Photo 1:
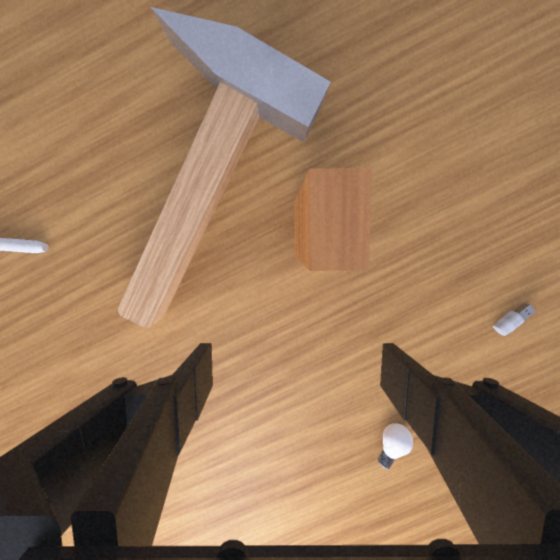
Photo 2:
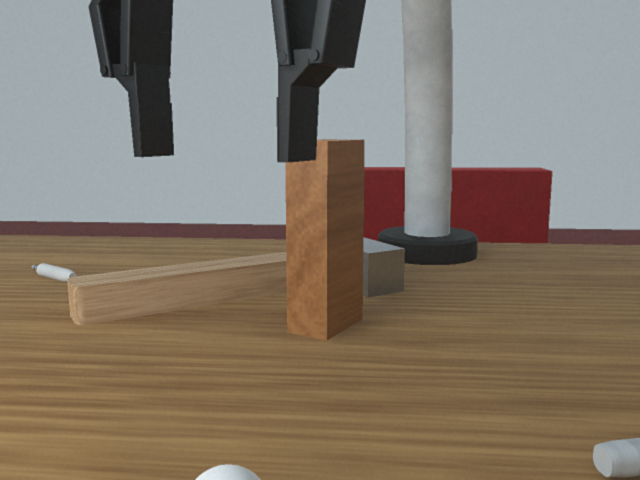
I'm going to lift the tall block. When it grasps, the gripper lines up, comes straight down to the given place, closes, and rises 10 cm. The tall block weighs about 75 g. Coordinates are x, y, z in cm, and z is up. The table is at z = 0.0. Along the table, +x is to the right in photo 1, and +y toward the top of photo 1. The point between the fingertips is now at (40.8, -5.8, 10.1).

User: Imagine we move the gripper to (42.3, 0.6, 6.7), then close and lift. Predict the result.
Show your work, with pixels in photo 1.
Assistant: Open fingertips: (247, 234) and (391, 235)
Their height above the table: 6.7 cm
Way in: clear.
The fingers overlap it by 4.2 cm from their tips.
Width at the pads: 2.6 cm
Once gripped, the pads press on it head-on.
Weight: about 75 g
Center of mass: (320, 225), 0.6 cm horizontally from the middle of where it's gripped
The pads can hold that.
Answer: It's held firmly, and lifts cleanly.
